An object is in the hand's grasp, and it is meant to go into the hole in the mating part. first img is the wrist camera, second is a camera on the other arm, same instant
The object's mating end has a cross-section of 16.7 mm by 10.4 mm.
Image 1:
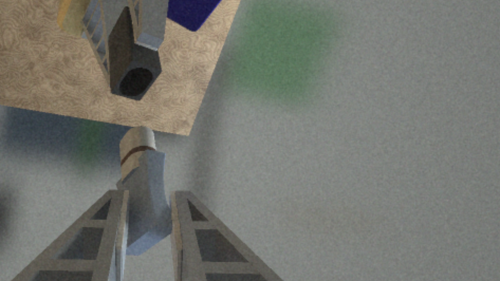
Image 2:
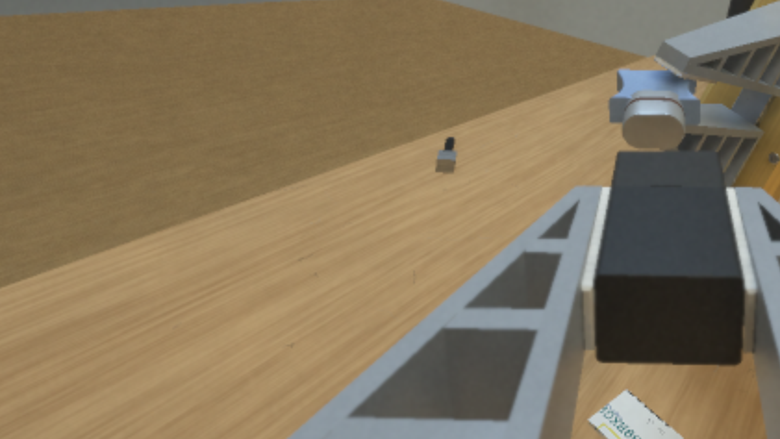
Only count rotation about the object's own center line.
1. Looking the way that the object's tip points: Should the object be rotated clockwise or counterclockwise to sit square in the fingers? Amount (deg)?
Counterclockwise, 28°
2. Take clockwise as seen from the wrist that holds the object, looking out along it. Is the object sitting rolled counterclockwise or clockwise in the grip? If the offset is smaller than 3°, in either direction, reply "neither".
Clockwise
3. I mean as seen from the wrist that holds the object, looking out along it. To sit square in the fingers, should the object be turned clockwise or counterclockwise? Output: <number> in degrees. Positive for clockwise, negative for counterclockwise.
-28
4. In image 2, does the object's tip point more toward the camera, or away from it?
Toward
